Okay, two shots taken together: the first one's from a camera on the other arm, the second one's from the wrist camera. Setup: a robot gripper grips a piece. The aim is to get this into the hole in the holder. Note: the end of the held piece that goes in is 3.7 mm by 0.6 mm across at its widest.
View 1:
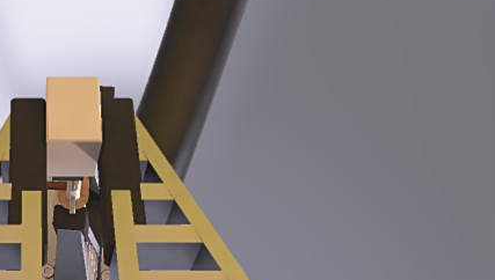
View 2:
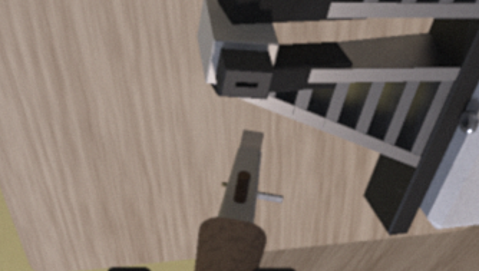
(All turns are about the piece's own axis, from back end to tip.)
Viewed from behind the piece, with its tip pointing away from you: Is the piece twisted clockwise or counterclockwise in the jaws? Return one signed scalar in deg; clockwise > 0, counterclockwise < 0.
3
